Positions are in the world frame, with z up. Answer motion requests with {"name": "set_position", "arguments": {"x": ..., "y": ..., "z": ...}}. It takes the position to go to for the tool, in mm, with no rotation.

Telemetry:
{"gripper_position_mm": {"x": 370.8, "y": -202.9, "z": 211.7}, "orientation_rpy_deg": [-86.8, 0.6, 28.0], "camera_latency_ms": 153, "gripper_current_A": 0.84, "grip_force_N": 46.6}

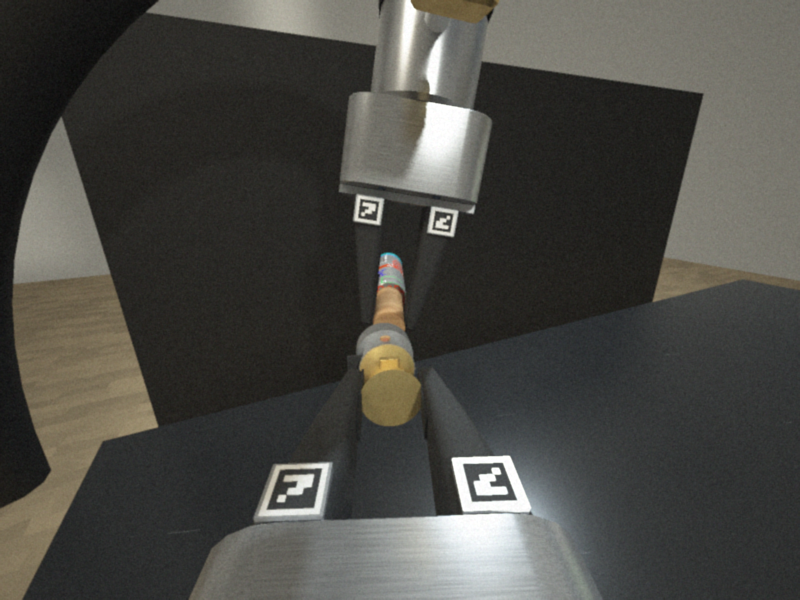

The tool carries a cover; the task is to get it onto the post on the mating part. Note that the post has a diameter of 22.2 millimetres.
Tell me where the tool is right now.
{"x": 370.8, "y": -202.9, "z": 211.7}
